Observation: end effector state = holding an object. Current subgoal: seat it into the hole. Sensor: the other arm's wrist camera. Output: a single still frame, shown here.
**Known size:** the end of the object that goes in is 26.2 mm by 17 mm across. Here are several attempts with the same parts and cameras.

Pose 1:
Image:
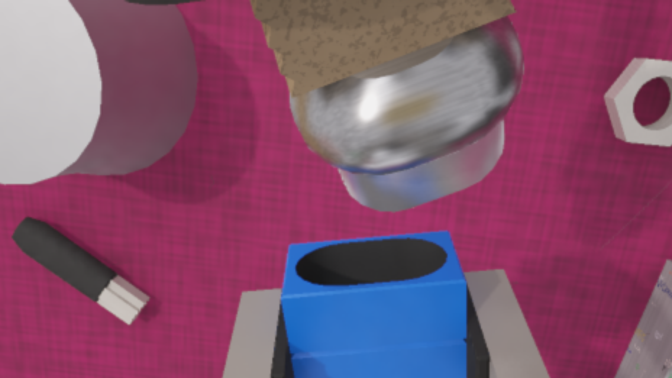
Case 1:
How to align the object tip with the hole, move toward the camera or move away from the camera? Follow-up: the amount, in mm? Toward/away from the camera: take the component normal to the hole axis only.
0.5 mm toward
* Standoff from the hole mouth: 16.8 mm

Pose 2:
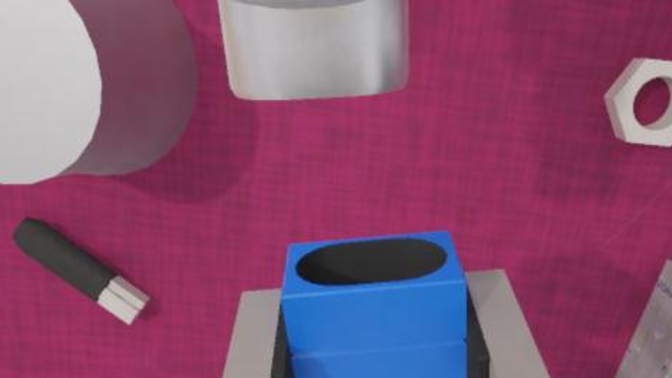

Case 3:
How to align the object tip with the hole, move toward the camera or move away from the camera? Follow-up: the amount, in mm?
2.0 mm away
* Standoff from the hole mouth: 29.1 mm

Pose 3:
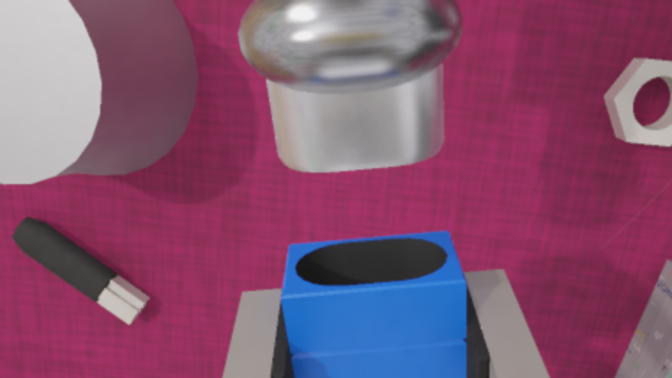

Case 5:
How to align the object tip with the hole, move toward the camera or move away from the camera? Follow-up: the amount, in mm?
0.0 mm
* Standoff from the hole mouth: 18.7 mm

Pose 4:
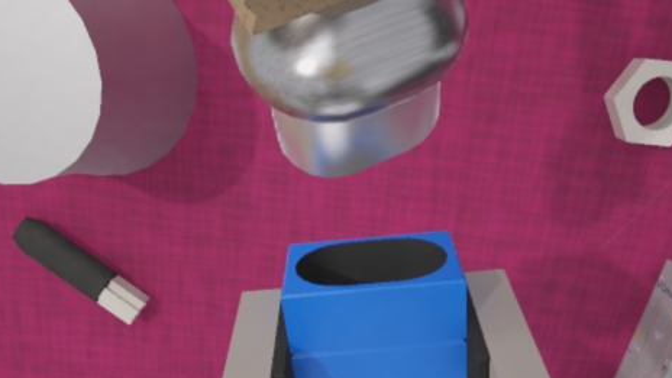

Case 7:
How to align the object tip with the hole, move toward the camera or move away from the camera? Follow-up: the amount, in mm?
2.9 mm toward
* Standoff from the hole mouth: 21.8 mm

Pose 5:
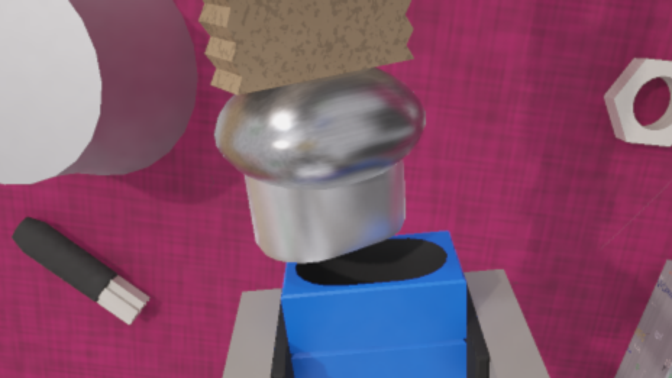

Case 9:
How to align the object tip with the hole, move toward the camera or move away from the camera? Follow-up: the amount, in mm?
0.5 mm away
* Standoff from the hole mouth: 5.9 mm

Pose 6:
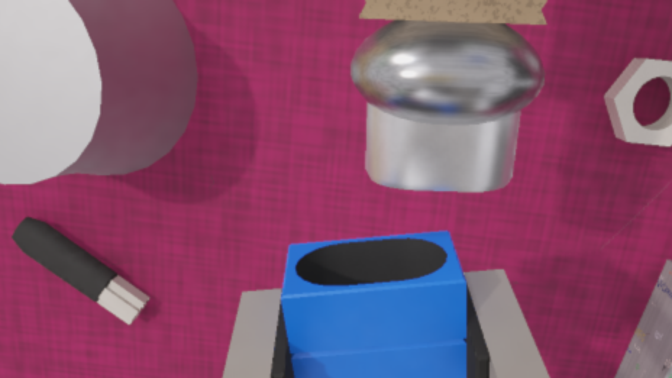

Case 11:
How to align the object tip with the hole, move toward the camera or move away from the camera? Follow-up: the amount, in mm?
12.6 mm toward
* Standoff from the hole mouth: 9.4 mm

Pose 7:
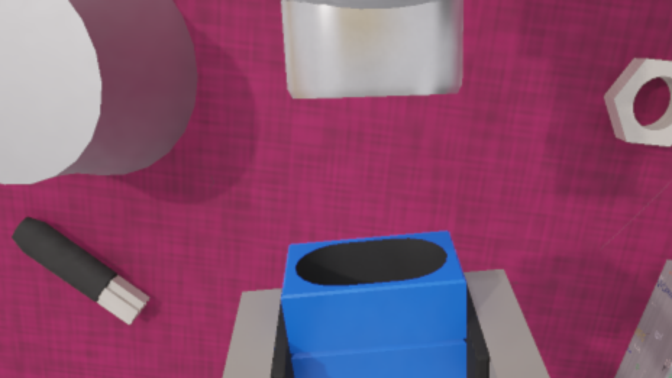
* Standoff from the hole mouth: 27.1 mm

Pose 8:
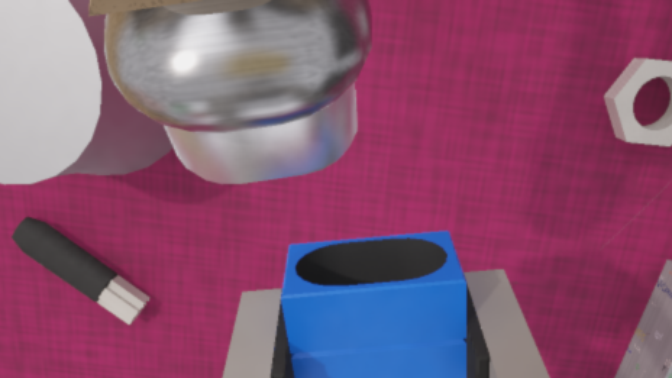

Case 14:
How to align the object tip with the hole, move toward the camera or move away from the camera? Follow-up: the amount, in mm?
7.1 mm away
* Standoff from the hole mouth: 24.9 mm
